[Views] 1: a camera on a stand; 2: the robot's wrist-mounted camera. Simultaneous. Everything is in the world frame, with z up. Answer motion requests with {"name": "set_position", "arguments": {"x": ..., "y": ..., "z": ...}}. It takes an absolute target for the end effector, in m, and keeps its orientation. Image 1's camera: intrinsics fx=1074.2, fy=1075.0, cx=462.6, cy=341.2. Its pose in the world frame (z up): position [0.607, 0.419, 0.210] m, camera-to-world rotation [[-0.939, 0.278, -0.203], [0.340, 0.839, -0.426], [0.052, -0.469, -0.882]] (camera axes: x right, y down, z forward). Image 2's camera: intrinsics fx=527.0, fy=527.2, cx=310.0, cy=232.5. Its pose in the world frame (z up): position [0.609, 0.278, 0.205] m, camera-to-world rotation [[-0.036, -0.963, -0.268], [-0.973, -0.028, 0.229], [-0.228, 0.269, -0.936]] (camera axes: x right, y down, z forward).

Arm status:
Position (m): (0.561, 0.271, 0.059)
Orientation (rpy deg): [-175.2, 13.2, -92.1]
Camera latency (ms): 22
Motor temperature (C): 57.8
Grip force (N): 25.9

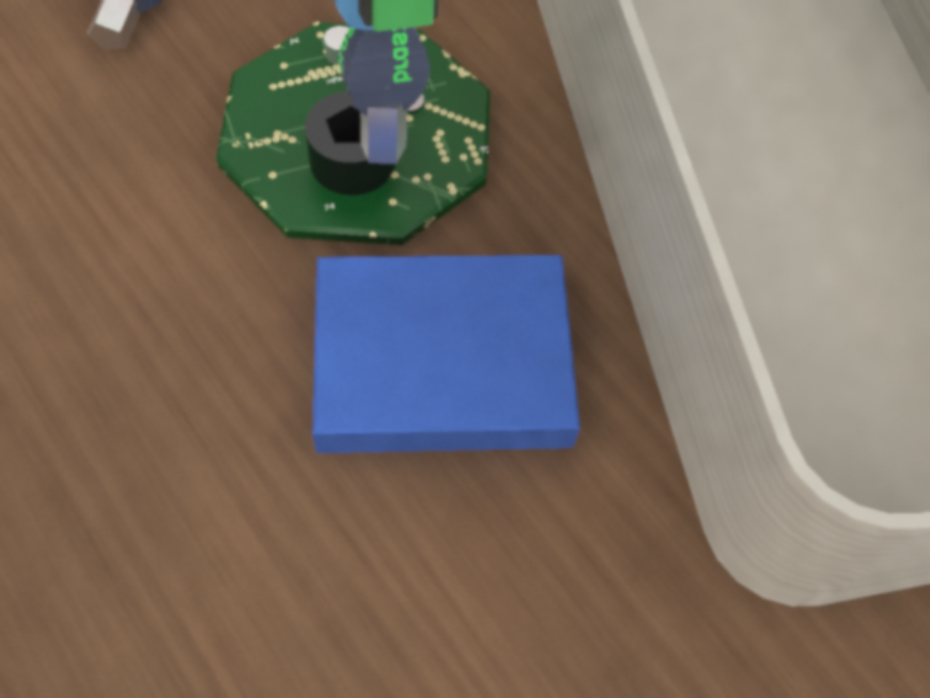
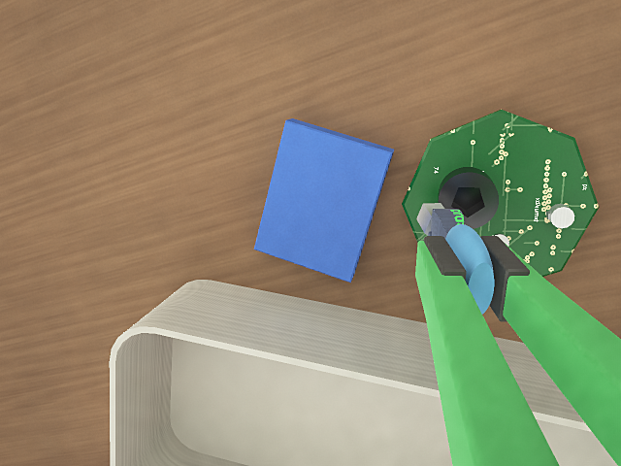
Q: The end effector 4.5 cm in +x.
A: {"name": "set_position", "arguments": {"x": 0.606, "y": 0.271, "z": 0.059}}
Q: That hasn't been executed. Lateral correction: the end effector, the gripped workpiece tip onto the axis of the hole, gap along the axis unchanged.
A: {"name": "set_position", "arguments": {"x": 0.565, "y": 0.258, "z": 0.059}}
